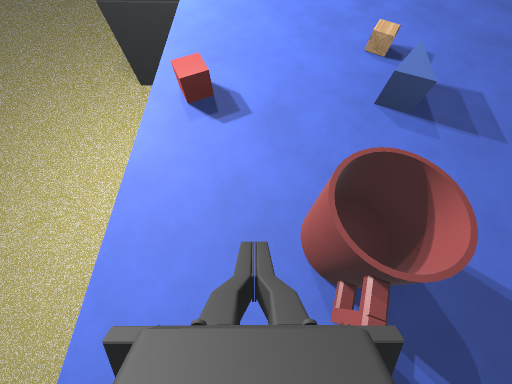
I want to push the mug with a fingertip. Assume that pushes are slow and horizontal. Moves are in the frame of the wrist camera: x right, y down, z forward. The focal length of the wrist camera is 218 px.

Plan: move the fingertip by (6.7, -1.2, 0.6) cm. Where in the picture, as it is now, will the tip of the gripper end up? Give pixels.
(361, 230)

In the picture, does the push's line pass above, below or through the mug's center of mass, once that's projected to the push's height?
Through it

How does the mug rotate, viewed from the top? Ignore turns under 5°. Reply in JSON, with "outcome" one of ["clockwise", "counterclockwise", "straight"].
{"outcome": "straight"}

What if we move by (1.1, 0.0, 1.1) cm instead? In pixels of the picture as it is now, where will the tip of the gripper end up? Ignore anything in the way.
(271, 248)

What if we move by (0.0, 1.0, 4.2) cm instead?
(254, 250)

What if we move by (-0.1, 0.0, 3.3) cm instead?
(252, 240)

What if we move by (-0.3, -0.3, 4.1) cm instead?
(250, 234)

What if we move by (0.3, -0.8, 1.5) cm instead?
(259, 234)

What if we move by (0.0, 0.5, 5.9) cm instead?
(254, 239)
